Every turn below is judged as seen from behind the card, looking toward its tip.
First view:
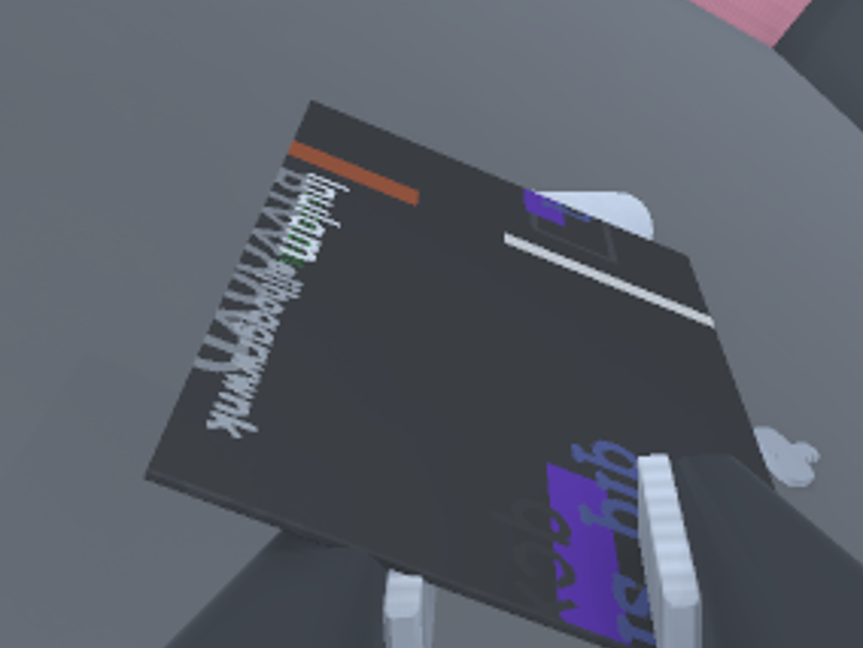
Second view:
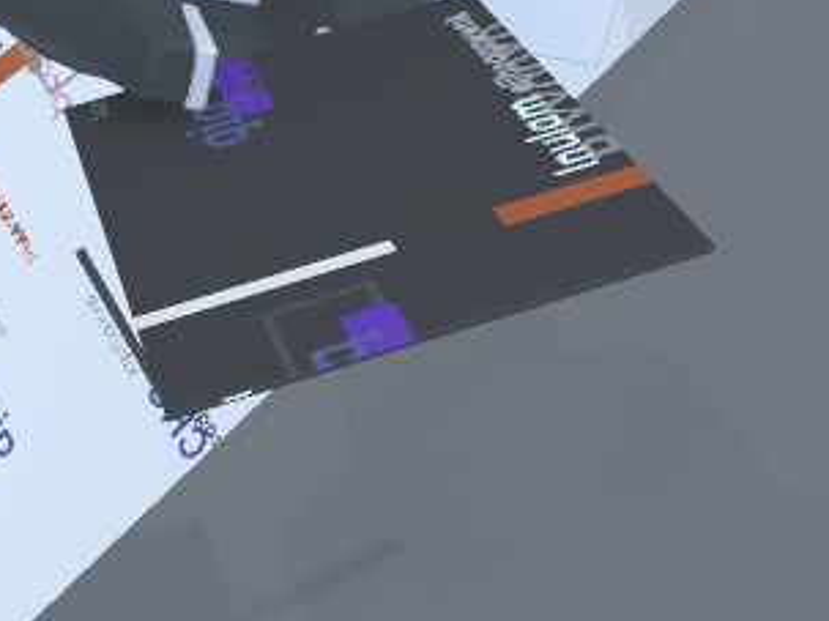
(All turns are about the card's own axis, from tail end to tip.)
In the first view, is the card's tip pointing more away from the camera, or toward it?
Away
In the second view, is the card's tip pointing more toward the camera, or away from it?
Toward
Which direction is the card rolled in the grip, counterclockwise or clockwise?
Clockwise
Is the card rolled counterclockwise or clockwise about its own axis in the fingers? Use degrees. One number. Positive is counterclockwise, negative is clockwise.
-27
